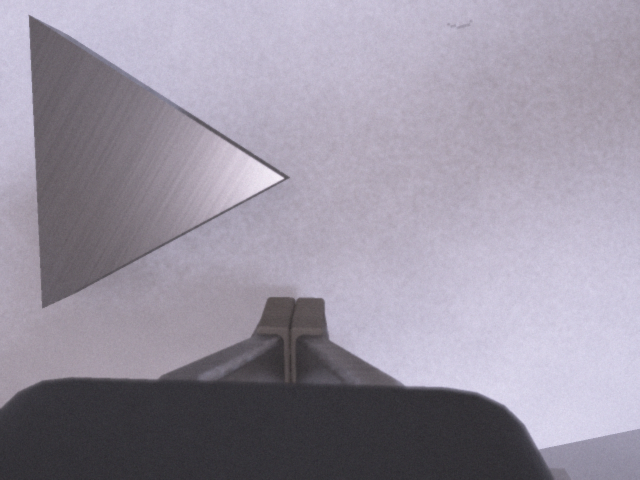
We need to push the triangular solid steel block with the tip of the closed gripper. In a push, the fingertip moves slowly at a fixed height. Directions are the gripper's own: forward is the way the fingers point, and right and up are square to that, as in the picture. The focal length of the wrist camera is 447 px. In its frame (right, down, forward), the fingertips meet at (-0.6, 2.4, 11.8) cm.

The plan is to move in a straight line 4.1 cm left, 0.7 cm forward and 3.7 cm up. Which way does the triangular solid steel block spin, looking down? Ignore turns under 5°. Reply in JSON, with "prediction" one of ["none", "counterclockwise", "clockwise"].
{"prediction": "none"}
